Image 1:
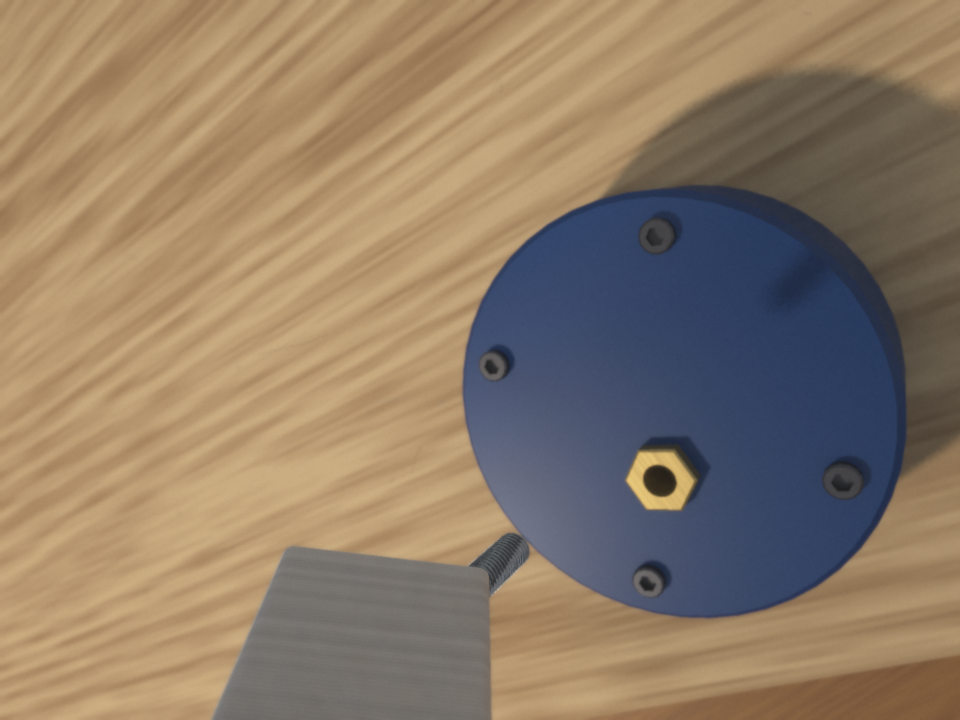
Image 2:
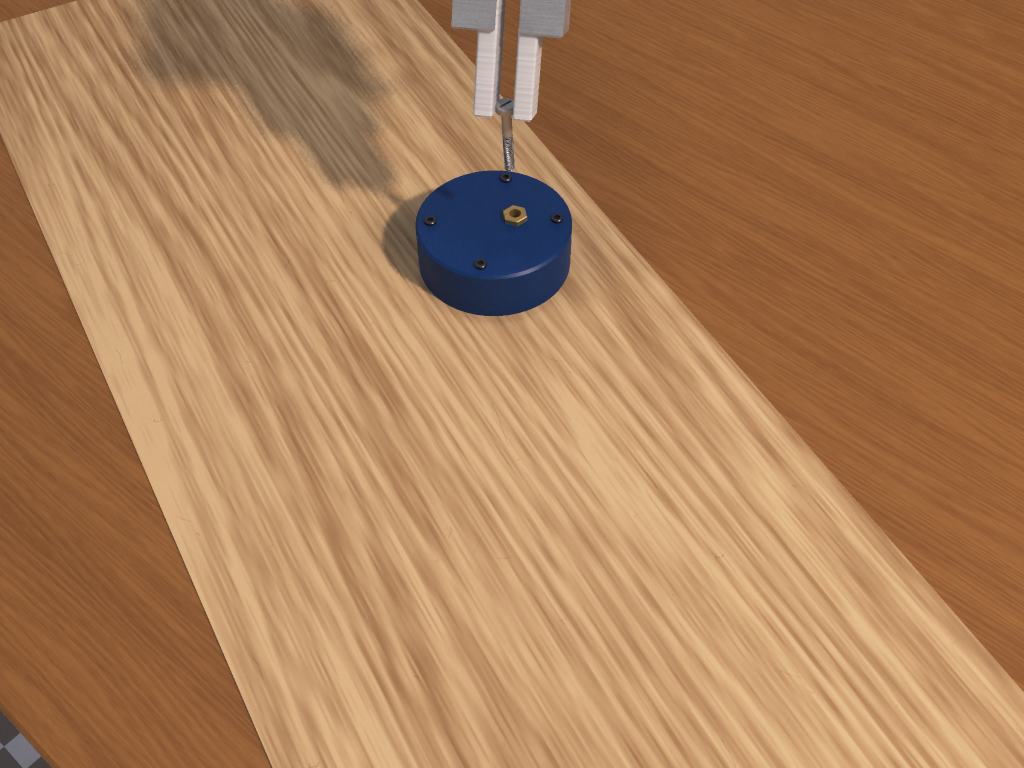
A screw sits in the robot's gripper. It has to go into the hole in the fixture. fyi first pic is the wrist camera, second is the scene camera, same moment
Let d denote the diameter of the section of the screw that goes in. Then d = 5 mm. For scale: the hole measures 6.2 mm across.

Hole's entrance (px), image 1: (659, 480)
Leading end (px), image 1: (514, 548)
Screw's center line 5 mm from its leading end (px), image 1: (499, 562)
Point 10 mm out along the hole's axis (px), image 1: (643, 501)
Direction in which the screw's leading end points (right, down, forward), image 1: [0.46, -0.18, 0.87]
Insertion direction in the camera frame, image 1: [0.46, -0.22, 0.86]
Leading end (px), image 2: (509, 168)
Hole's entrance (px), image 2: (515, 213)
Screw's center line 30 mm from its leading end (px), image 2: (506, 117)
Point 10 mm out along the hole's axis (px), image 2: (514, 198)
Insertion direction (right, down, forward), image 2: [0.00, 0.62, 0.78]
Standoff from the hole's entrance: 38.7 mm
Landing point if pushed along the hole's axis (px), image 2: (510, 227)
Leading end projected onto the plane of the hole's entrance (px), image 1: (603, 458)
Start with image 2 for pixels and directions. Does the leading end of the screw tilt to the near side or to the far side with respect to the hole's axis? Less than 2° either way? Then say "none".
none
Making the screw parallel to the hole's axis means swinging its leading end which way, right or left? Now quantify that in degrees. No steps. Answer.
Left, 2.5°
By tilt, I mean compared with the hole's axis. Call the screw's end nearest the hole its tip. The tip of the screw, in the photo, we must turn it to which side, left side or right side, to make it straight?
left
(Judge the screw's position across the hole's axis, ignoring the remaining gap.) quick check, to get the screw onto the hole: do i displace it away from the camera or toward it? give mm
away from the camera, 10.5 mm
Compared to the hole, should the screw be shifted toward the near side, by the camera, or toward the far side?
Toward the far side, 10.5 mm.
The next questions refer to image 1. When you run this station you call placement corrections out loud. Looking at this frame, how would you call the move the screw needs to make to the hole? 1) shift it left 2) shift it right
2
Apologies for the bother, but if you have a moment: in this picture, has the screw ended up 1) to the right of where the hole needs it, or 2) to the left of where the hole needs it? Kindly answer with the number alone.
2
